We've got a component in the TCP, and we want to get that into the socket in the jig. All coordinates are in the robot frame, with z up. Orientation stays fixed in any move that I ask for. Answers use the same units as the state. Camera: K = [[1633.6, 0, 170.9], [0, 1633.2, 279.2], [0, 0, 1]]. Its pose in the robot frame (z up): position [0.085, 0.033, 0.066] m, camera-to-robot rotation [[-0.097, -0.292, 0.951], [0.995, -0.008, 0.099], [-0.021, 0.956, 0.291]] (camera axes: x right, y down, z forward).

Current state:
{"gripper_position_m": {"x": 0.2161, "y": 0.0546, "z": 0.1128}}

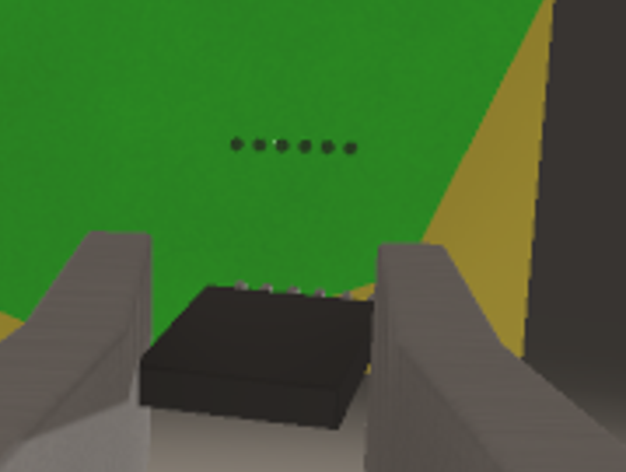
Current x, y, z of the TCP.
{"x": 0.2161, "y": 0.0546, "z": 0.1128}

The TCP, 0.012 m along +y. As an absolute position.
{"x": 0.2161, "y": 0.0666, "z": 0.1128}
